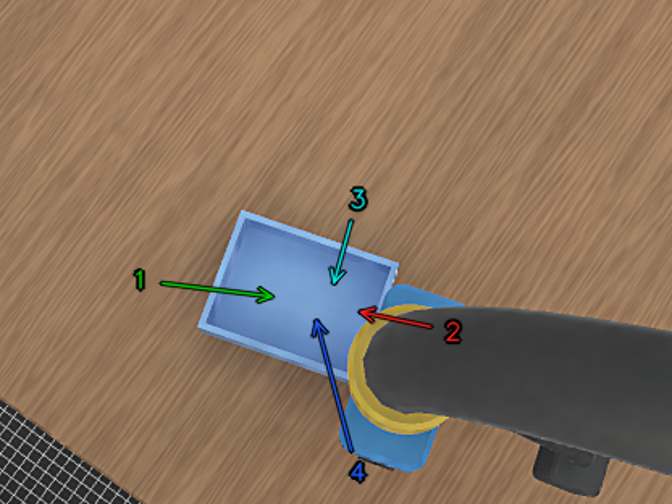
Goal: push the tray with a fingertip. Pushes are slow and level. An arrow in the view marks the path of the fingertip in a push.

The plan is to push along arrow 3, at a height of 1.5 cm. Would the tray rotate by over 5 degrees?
Yes.
